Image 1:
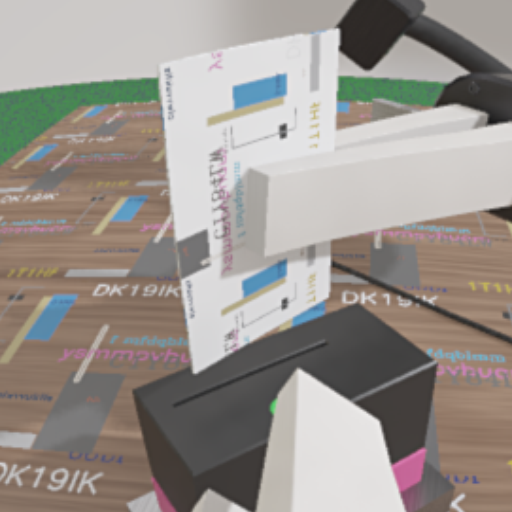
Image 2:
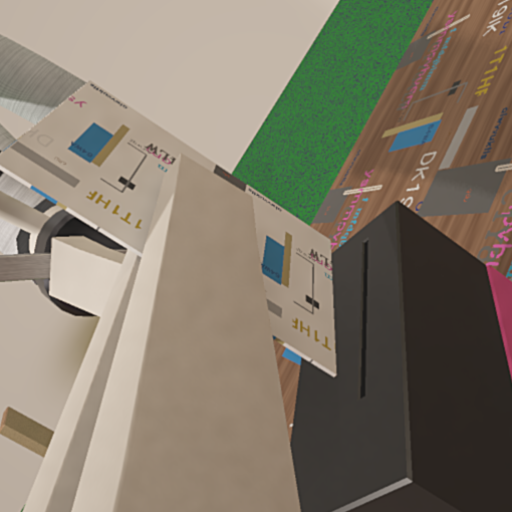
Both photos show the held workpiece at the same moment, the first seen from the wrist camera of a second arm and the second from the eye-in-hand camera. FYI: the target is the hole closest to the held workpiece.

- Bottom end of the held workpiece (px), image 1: [265, 332]
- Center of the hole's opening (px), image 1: [253, 371]
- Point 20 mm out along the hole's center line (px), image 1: [250, 316]
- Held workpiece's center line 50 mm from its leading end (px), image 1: [259, 179]
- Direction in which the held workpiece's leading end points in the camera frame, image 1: [-0.04, 0.72, 0.69]
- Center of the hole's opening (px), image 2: [363, 307]
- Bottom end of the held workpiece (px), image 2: [332, 297]
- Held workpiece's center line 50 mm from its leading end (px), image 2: [173, 194]
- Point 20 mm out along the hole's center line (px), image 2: [307, 268]
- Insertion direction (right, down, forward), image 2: [0.80, 0.57, 0.19]
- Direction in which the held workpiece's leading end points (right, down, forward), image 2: [0.82, 0.56, 0.15]
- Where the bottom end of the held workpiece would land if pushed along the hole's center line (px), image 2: [366, 320]
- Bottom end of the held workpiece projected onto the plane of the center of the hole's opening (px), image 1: [266, 363]
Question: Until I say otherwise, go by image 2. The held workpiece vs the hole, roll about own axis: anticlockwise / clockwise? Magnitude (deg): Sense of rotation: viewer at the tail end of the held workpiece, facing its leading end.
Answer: Anticlockwise, 10°
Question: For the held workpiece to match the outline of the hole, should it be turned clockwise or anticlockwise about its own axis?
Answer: Clockwise
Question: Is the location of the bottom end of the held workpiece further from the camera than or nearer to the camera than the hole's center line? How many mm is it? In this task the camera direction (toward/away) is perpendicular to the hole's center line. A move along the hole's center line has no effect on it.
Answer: Nearer, 5 mm
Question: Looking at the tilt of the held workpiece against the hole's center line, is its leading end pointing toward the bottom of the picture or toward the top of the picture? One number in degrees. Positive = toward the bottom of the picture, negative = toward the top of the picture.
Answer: -1
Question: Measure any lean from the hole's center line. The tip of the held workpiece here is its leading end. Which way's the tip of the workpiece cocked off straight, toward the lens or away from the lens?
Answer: Toward
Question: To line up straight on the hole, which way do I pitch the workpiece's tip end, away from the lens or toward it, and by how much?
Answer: Away from the lens, 3°
